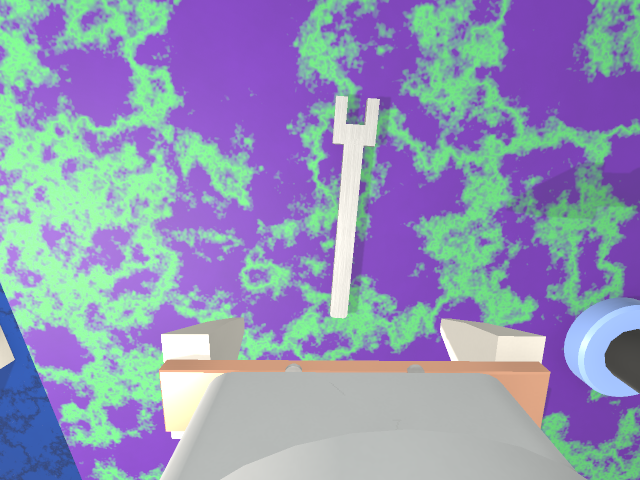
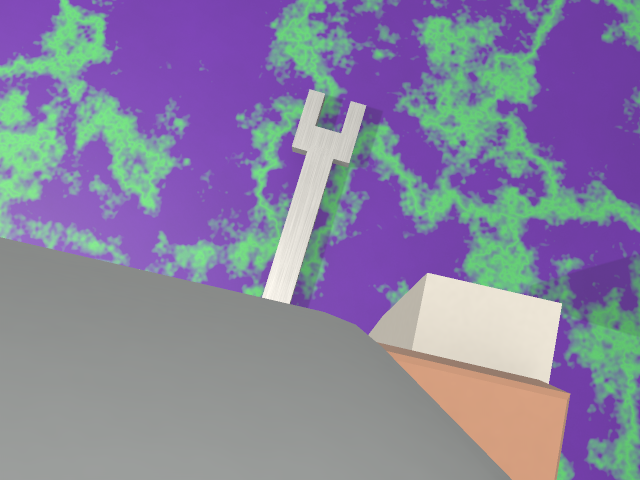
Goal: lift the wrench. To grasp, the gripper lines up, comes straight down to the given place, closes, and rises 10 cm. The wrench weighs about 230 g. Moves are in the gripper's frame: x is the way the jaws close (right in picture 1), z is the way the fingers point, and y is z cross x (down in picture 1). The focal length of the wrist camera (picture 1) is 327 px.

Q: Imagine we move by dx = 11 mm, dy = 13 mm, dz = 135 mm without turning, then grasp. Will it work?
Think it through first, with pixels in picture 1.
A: Open fingertips: [294, 264] and [394, 264]
Their height above the table: 14 mm
Way in: clear.
Between the pads: nothing. They close 5 mm short of it.
Answer: No

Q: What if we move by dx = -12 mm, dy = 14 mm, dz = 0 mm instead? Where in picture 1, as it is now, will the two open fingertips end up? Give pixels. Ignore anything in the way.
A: [219, 352] and [411, 354]

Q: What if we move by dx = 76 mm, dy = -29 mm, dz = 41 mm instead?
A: [403, 239] and [561, 240]
